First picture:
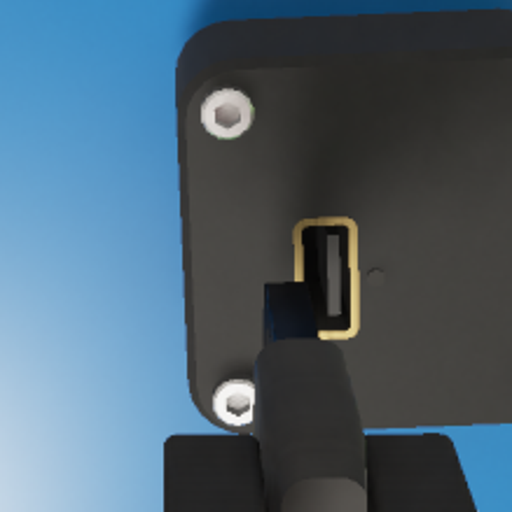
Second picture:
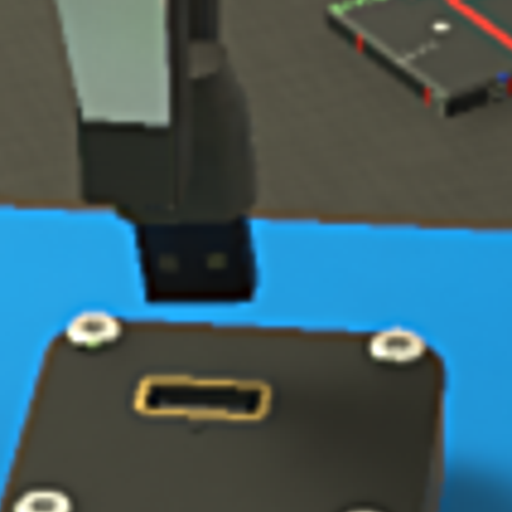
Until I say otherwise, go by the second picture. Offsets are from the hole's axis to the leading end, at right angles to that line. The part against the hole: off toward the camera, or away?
away
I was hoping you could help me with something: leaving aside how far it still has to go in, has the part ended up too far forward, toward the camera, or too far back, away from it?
back
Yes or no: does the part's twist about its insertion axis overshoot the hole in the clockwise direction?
Yes
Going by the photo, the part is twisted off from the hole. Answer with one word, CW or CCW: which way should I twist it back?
CCW
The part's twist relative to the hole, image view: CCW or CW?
CW
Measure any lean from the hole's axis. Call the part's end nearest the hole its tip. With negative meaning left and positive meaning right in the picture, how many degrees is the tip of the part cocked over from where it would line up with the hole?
7°
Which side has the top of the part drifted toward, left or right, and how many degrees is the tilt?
Left, 7°
